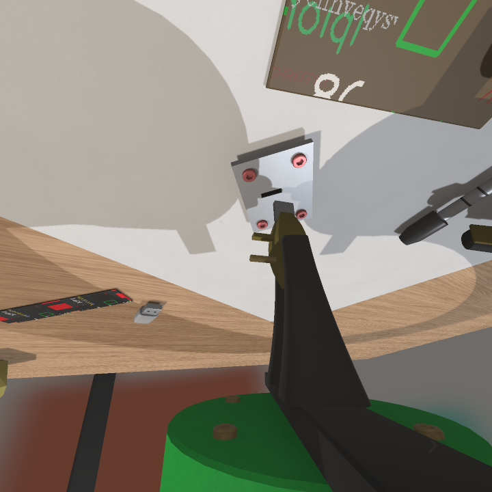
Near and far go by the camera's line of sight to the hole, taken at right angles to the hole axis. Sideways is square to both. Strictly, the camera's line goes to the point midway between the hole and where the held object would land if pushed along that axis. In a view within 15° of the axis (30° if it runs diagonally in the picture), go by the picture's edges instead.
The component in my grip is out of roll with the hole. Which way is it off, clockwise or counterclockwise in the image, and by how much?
Clockwise, by 27°.

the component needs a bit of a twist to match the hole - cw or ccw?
ccw

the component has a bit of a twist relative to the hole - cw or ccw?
cw

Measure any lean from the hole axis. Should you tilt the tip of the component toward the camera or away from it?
away

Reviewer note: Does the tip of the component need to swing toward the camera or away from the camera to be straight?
The tip needs to swing 8° away from the camera.

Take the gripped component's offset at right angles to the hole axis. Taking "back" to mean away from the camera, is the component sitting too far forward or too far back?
too far back

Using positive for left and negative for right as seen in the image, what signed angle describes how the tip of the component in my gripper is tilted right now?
-11°

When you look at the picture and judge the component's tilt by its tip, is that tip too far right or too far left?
The tip is too far right.

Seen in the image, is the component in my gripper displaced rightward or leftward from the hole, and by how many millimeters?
Rightward, 3.3 mm

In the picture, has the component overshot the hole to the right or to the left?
It has overshot to the right.

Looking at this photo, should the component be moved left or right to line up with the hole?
It should be moved left.

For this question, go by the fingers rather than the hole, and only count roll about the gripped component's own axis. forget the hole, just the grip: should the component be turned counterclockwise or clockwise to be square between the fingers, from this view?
counterclockwise

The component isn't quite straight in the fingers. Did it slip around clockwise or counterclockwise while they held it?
It slipped around clockwise, 13 degrees.

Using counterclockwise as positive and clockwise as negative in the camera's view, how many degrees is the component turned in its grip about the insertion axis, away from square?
-13°
